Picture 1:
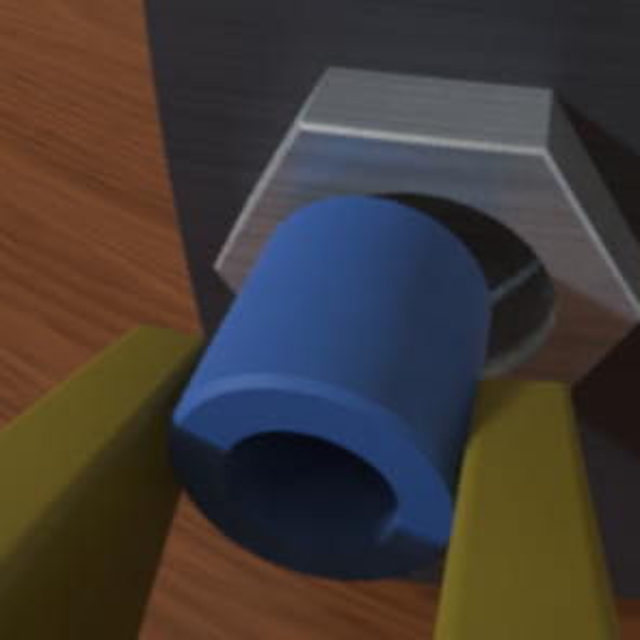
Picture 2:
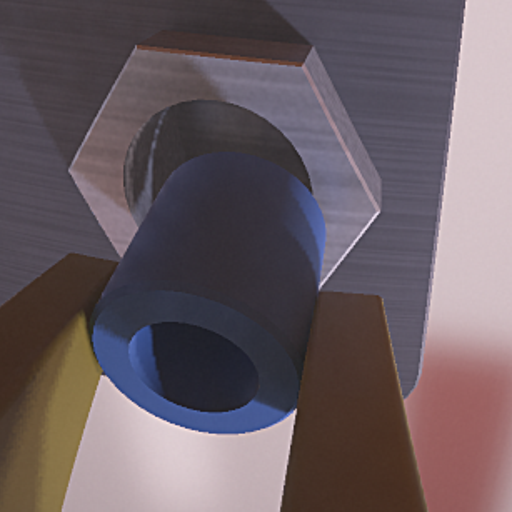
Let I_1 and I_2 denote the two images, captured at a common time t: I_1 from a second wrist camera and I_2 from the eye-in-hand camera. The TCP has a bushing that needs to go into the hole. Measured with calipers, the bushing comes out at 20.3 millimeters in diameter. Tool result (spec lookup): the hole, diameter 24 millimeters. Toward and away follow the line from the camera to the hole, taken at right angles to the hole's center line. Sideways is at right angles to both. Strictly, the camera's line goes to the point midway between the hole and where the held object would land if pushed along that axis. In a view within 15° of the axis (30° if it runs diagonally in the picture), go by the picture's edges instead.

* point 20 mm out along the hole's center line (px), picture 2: (166, 282)
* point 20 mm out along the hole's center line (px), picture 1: (384, 479)
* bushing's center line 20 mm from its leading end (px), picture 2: (200, 347)

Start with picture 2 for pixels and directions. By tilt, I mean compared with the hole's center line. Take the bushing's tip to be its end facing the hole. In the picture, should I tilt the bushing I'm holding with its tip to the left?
No

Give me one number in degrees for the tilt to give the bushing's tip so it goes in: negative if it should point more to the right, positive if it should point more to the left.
-3°
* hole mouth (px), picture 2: (215, 195)
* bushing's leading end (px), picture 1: (373, 299)
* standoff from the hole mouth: 3 mm
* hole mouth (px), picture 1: (422, 300)
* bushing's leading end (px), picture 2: (240, 227)
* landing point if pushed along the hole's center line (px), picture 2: (245, 216)

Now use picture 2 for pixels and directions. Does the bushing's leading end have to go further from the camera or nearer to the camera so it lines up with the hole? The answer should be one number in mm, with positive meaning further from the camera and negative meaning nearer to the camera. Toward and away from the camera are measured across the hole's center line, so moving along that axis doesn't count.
-1

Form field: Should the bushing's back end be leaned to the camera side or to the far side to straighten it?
The back end should be leaned 7° to the camera side.

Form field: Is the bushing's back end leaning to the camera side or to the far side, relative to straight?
The back end leans 7° to the far side.
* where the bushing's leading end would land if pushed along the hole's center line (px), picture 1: (380, 275)
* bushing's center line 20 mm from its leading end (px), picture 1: (319, 464)

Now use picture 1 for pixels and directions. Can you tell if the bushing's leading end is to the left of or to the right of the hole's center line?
left
